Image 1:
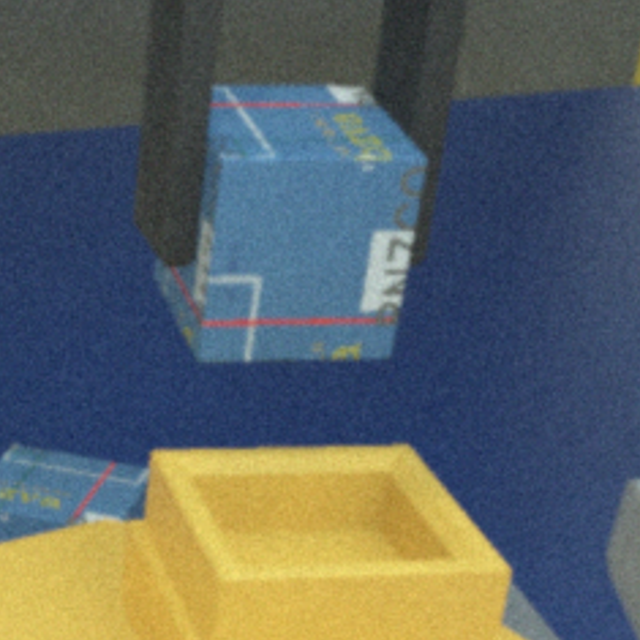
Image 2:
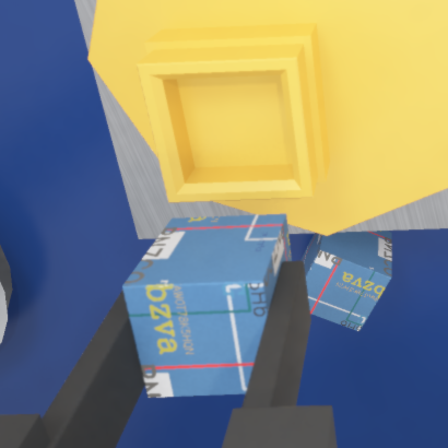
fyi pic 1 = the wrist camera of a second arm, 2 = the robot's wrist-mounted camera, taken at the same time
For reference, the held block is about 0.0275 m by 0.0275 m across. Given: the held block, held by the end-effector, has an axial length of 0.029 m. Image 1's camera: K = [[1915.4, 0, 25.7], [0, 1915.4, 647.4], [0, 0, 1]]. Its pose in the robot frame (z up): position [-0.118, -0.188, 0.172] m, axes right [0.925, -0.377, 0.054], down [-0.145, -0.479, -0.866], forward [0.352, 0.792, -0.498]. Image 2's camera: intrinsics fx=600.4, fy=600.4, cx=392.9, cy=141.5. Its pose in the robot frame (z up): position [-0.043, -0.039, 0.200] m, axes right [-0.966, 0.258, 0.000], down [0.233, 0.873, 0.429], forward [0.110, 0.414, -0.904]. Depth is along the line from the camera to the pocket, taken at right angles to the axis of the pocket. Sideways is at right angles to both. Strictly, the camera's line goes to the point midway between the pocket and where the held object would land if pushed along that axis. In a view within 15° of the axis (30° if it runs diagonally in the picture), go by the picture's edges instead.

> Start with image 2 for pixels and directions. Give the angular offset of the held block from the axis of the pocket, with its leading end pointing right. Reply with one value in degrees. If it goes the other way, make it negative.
2
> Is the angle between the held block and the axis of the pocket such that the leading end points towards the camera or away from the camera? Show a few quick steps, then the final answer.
Leading end at (236, 265)
20 mm back along its center line: (214, 315)
If it were straight, that would be at (215, 321)
The difference has a component of 5.8 px towards the camera
At about 3.57 px/mm, that's 5.8 / 3.57 = 1.6 mm
Its back end leans asin(1.6 / 20) = 5° that way, so its leading end points away from the camera
Answer: Away
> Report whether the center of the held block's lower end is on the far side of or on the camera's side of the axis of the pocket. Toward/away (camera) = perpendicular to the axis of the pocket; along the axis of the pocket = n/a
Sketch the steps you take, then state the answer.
Image 2: leading end at (236, 265), pocket at (228, 134)
Image 1: leading end at (268, 317), pocket at (322, 505)
Let g be the gap along the axis, d the offset away from image 2's camera, and s the offset to the right in image 2
s ≈ 15.3 mm
In image 2 it looks 27.0 mm out along the axis: 0.48 g + 0.87 d - 0.09 s = 27.0
In image 1 it looks 25.6 mm out along the axis: 0.91 g + 0.41 d + 0.07 s = 25.6
Solving: g = 16.3 mm, d = 23.6 mm
Answer: Far side
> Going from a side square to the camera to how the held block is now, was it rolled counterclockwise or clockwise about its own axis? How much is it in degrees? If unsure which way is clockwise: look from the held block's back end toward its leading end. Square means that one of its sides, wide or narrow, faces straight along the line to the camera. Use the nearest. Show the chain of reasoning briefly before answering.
Across its leading end, its midline runs from (181, 267) to (292, 262)
Square to the camera, that would run from (183, 244) to (288, 285)
So it's rolled about 28° counterclockwise
Answer: Counterclockwise, 28°
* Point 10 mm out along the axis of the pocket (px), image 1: (332, 437)
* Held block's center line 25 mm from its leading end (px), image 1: (292, 148)
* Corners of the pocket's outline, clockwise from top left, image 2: (159, 82), (279, 77), (293, 183), (182, 187)
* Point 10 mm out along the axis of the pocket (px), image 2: (218, 152)
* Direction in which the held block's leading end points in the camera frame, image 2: [-0.01, -0.35, 0.94]
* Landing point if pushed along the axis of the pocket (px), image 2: (251, 228)
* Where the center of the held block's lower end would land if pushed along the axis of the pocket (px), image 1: (255, 423)
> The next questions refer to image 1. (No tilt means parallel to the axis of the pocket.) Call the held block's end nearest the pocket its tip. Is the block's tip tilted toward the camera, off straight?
No.
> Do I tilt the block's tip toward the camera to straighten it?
Yes.
